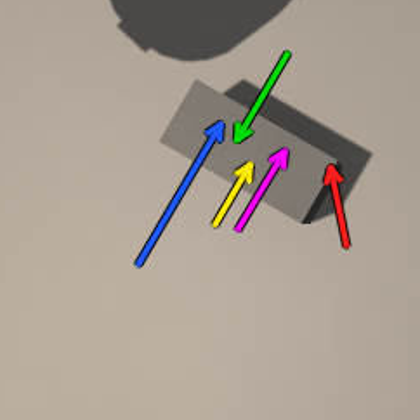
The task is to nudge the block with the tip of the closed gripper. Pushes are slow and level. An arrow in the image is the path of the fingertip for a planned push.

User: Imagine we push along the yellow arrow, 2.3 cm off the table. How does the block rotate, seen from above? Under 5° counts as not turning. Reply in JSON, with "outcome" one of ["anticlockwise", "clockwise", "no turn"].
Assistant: {"outcome": "no turn"}
